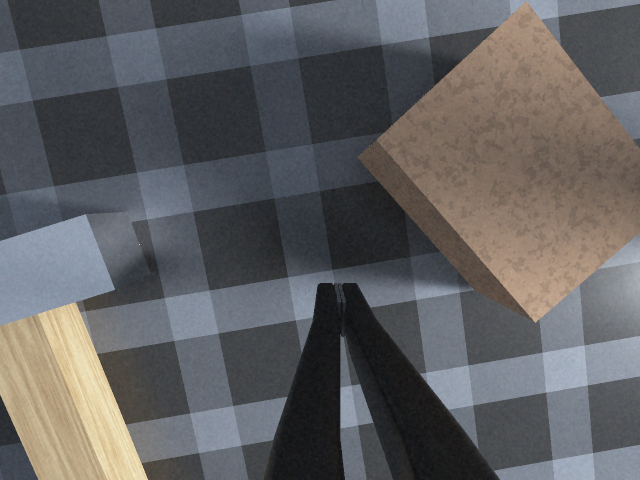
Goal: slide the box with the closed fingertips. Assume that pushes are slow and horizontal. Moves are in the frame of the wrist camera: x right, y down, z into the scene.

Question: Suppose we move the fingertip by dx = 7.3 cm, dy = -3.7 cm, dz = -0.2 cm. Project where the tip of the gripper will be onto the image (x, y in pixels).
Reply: (550, 193)

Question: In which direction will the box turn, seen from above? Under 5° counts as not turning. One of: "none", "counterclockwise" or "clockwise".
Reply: counterclockwise
